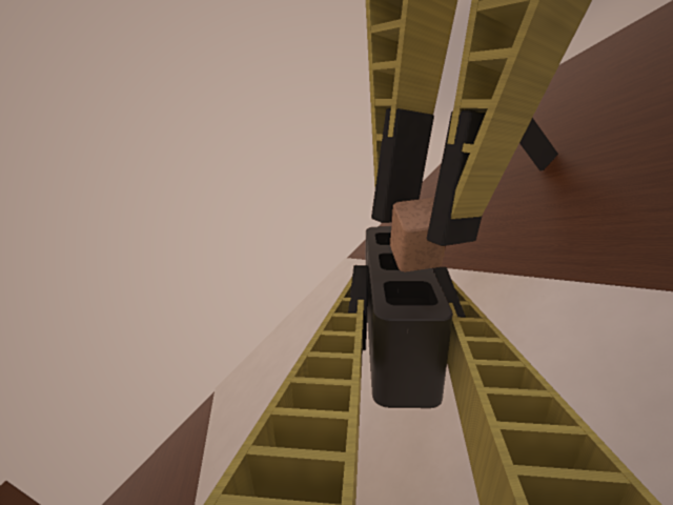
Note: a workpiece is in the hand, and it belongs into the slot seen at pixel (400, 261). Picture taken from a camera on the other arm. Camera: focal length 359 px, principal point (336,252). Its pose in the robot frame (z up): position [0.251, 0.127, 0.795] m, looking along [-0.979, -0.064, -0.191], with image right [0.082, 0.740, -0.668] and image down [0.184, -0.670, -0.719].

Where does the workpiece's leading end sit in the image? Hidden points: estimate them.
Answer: (415,254)
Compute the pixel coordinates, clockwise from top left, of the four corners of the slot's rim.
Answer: (377,253), (417,252), (425,270), (380,270)
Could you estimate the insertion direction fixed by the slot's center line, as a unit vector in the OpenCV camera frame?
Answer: [0.02, 0.92, 0.39]
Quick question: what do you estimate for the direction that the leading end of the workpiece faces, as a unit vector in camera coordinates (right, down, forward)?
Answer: [0.05, 0.71, 0.70]
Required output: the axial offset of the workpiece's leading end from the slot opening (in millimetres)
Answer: 12.3 mm
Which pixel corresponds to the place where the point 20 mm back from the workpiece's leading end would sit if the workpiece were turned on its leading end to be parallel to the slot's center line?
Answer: (418,204)
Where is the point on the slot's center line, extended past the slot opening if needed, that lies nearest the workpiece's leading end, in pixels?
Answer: (401,235)
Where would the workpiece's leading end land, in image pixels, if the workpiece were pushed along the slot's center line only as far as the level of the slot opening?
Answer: (413,283)
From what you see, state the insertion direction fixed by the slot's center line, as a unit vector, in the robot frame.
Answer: [-0.21, -0.62, -0.75]
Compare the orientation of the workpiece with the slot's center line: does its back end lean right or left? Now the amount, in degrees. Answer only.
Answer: Right, 3°
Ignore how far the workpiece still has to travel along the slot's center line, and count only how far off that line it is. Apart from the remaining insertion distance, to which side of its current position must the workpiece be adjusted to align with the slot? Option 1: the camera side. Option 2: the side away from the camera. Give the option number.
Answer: 2
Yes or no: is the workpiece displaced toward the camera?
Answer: Yes
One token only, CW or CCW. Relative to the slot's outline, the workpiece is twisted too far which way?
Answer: CCW
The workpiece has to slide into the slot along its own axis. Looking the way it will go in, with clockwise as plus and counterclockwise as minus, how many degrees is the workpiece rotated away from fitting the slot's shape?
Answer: -10°
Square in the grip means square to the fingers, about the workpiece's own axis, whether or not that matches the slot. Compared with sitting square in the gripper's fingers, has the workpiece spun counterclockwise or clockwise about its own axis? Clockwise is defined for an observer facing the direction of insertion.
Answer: Clockwise
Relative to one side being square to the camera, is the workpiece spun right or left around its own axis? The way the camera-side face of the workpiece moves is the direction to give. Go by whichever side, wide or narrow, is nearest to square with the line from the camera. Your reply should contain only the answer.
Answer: Right
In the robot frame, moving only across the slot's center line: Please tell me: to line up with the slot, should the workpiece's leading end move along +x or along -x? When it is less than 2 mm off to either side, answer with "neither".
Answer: -x
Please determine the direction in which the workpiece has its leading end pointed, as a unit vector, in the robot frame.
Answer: [-0.55, -0.49, -0.68]
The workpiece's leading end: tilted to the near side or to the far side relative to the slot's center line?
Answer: Far side
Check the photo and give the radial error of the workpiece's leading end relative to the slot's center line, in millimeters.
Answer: 21.5 mm
